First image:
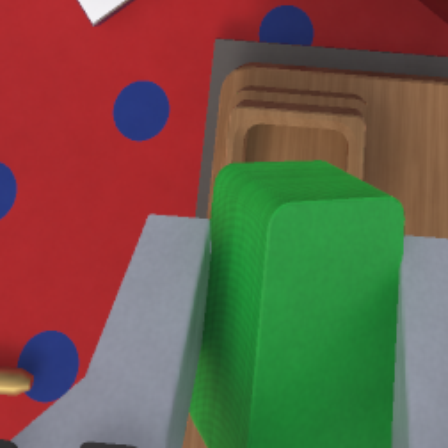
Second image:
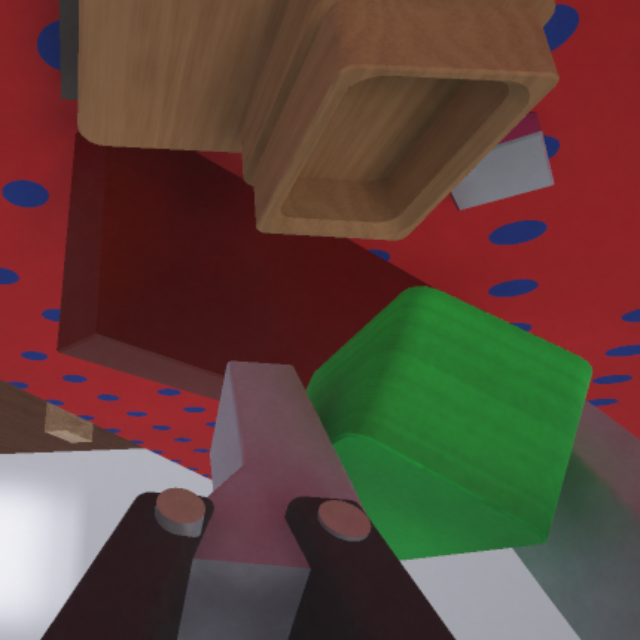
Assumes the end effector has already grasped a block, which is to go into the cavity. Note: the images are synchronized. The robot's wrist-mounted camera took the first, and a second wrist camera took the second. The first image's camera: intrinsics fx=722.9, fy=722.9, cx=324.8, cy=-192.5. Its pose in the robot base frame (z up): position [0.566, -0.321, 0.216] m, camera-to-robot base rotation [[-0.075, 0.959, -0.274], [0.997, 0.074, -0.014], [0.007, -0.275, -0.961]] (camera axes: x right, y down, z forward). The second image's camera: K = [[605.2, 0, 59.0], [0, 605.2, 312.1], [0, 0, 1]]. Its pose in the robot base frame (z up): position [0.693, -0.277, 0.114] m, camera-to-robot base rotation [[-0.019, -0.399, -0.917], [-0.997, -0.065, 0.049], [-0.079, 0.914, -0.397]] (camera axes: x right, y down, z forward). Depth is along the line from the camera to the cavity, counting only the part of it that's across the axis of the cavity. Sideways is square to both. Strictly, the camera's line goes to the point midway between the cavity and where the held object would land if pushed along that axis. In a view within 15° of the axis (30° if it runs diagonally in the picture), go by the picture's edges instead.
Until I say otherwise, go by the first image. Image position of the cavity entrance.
[289, 224]
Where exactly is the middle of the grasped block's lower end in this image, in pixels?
[266, 283]
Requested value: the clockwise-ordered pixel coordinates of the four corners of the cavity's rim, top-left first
[244, 123], [349, 132], [337, 332], [225, 322]
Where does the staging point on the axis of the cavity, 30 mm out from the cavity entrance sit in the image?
[282, 274]
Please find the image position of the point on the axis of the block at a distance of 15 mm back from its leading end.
[308, 324]
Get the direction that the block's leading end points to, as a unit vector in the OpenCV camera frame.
[-0.46, 0.18, 0.87]
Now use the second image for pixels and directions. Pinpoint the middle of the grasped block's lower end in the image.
[425, 372]
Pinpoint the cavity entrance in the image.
[378, 170]
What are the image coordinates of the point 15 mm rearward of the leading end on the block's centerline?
[391, 461]
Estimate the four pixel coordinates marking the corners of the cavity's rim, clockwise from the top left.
[357, 85], [524, 92], [394, 232], [276, 225]
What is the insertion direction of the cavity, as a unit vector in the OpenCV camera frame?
[0.08, -0.91, 0.40]
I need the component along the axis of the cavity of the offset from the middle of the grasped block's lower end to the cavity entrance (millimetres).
35.4
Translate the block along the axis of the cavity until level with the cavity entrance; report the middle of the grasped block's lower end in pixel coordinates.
[391, 171]
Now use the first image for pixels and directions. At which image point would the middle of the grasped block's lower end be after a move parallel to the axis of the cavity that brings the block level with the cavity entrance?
[278, 222]
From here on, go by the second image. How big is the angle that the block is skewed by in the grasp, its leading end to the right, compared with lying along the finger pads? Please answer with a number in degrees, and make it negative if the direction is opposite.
+28
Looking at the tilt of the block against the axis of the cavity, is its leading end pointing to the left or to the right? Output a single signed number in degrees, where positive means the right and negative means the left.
+23
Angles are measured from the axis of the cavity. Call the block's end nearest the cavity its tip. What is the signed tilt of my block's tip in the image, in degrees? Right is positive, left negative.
23°
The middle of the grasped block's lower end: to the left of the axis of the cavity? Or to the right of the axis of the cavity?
right
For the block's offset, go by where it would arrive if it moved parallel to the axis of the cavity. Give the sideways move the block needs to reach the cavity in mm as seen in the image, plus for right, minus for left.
-1.9 mm
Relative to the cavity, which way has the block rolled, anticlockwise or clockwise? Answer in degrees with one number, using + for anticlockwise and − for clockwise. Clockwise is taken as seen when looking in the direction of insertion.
0
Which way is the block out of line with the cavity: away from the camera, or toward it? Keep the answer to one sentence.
It is out of line away from the camera.
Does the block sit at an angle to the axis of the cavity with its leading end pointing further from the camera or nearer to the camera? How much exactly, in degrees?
16 degrees further
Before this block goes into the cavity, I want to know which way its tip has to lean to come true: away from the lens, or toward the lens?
Toward the lens
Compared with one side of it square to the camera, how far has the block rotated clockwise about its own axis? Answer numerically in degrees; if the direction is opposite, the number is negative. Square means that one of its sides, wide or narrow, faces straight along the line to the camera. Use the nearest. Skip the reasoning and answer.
+19
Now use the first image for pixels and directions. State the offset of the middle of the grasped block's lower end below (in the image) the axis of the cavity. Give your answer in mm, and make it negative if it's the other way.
-0.3
